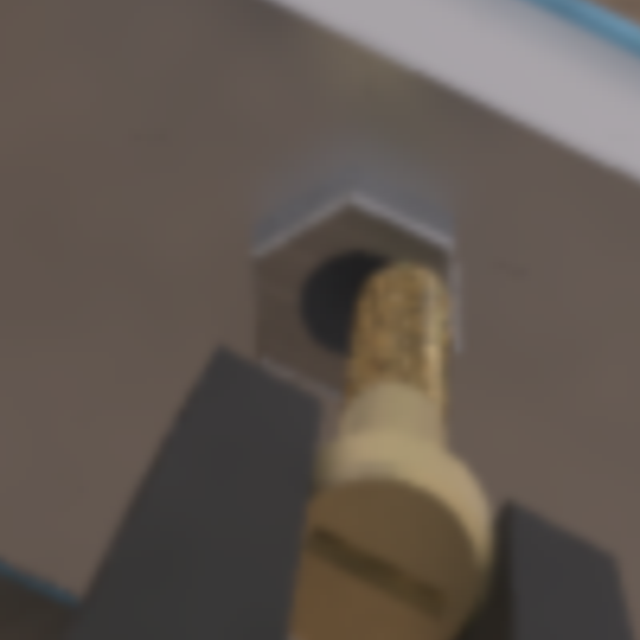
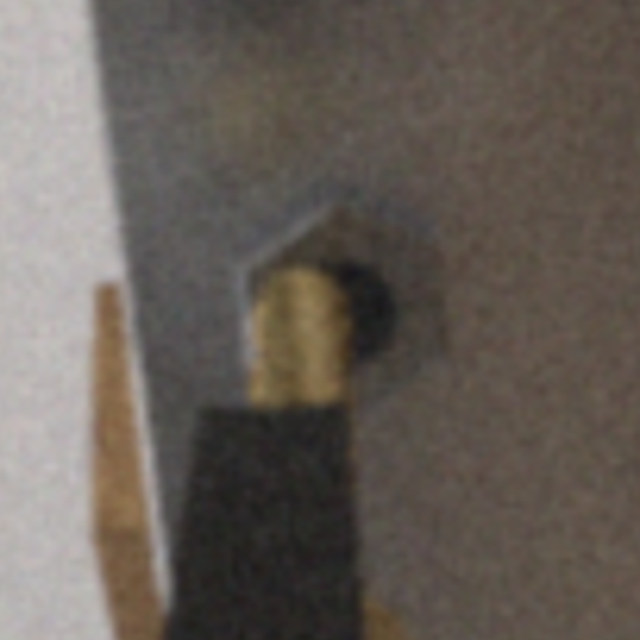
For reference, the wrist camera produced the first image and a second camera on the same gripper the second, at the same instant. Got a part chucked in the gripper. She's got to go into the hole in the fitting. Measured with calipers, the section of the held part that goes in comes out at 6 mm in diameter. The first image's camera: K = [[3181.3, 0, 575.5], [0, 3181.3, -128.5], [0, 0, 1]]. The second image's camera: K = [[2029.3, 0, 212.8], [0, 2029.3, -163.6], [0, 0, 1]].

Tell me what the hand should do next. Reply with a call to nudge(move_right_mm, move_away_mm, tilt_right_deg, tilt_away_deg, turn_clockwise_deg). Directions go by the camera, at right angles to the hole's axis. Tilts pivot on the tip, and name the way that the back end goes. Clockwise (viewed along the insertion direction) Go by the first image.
nudge(-3.1, 1.3, 3, 4, 0)
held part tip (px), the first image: [405, 308]
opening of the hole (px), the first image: [356, 304]
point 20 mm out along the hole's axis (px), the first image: [355, 435]
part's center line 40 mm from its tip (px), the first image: [378, 559]
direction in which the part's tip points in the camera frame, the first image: [-0.02, -0.18, 0.98]
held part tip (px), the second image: [302, 311]
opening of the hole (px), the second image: [344, 314]
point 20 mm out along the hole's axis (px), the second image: [362, 455]
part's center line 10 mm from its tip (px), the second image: [302, 390]
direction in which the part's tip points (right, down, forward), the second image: [0.04, -0.23, 0.97]
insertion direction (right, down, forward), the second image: [0.01, -0.15, 0.99]
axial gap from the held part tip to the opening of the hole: 4 mm
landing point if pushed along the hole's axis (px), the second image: [300, 287]
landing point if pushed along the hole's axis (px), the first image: [404, 284]
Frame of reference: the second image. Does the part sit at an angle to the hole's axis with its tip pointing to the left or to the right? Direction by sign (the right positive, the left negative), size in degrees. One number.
2
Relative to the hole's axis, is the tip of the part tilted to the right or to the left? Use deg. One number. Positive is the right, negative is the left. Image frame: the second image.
2
